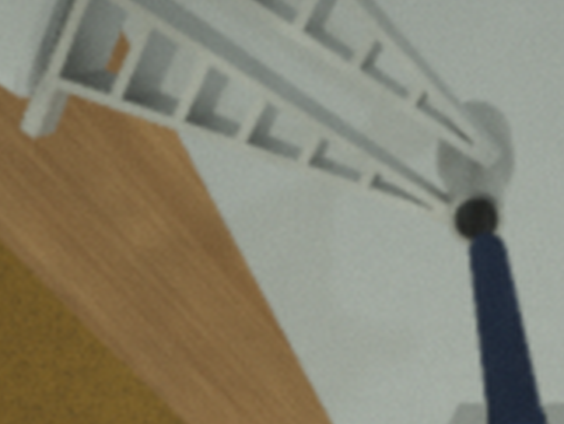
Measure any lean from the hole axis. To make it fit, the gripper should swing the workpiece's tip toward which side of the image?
Right

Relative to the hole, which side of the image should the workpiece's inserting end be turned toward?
Right

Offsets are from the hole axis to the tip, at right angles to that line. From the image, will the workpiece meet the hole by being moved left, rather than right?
Yes

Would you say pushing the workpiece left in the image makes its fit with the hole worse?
No

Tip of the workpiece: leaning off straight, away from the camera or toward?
Away
